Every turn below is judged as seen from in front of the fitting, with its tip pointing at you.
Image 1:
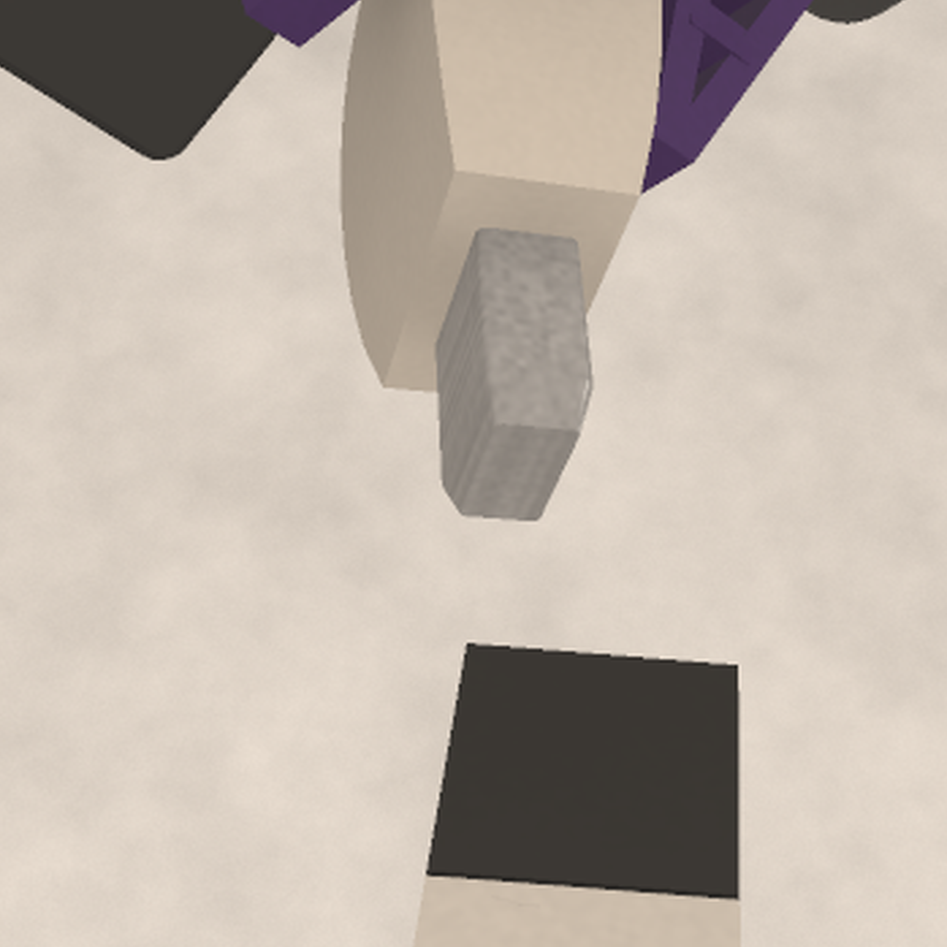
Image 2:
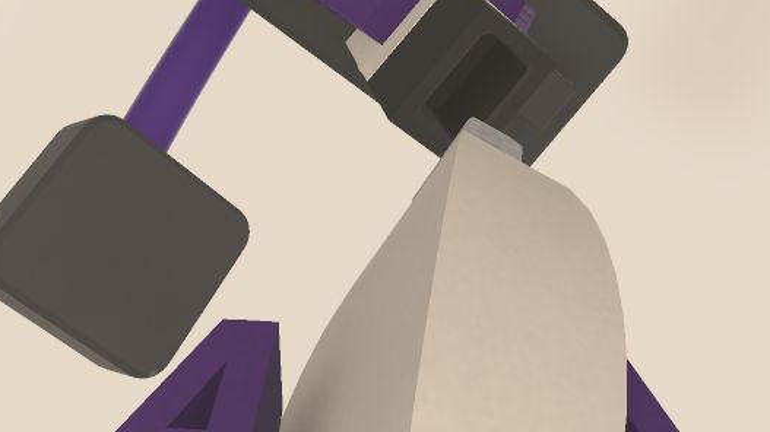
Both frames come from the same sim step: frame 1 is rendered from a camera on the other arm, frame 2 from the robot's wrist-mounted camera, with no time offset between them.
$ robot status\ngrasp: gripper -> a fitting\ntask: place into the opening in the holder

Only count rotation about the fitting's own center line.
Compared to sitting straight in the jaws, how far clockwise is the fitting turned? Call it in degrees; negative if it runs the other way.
-26

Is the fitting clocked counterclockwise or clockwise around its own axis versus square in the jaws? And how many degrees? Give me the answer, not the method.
Counterclockwise, 26 deg
